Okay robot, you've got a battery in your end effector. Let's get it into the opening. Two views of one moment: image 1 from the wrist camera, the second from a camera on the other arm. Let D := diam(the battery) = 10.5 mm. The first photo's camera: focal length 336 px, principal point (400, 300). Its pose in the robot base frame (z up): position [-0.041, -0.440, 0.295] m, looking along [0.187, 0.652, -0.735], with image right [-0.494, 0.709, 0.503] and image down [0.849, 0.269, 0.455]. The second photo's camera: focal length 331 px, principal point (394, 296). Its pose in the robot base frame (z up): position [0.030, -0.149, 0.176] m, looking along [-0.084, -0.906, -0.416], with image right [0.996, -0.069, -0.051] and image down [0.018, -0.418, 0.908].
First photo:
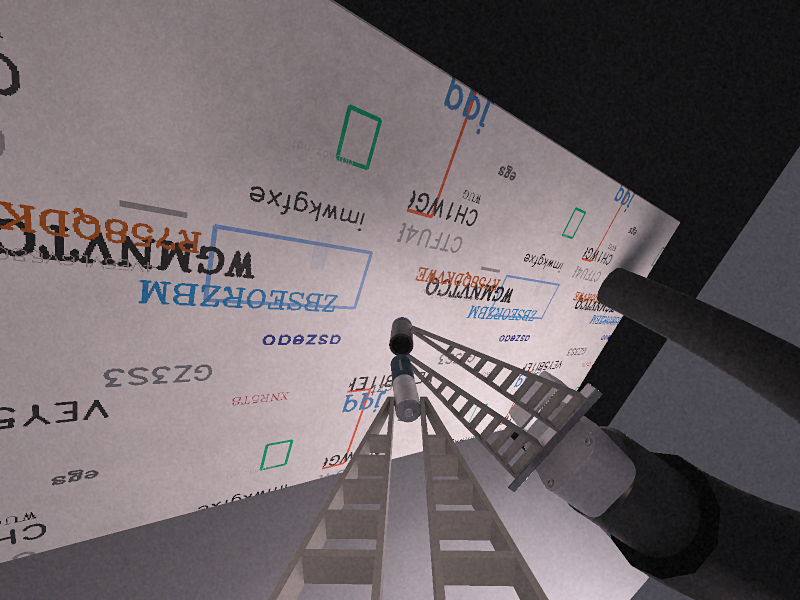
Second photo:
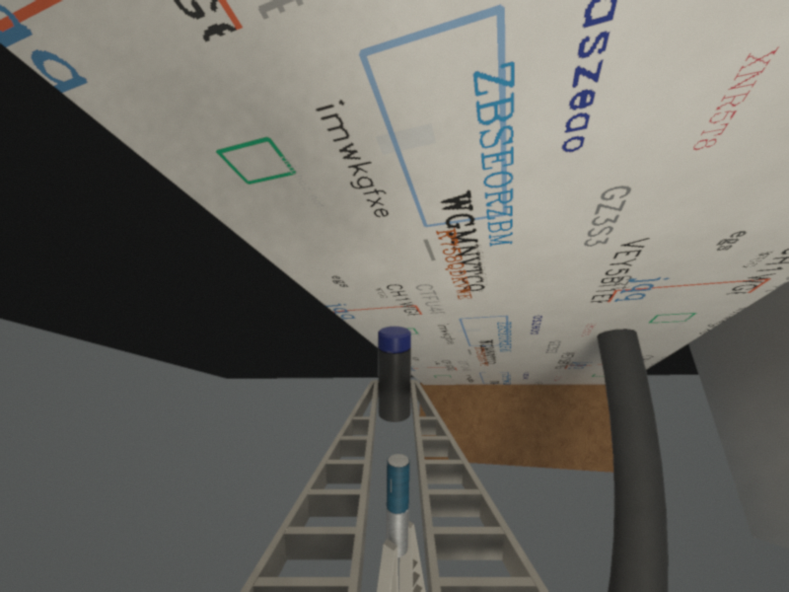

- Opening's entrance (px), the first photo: (401, 344)
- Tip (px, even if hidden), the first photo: (400, 363)
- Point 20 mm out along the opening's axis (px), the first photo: (400, 357)
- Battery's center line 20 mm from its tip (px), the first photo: (403, 382)
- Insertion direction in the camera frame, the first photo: [0.02, -0.20, 0.98]
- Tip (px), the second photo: (398, 460)
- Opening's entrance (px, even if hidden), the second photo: (394, 412)
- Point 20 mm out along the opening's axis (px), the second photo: (394, 452)
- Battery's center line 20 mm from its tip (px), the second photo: (397, 500)
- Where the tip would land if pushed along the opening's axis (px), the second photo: (398, 414)
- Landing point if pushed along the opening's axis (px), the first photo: (401, 348)
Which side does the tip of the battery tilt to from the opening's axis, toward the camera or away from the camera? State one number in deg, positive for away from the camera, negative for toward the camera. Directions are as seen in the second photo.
6
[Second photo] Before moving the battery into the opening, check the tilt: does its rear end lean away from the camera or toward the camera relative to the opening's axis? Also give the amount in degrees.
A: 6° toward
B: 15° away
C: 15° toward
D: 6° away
A
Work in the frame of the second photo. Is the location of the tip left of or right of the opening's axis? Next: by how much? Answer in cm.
Right, 0.2 cm
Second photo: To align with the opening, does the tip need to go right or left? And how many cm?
Left, 0.2 cm
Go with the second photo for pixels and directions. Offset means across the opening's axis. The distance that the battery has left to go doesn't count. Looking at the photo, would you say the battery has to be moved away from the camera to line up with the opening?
Yes
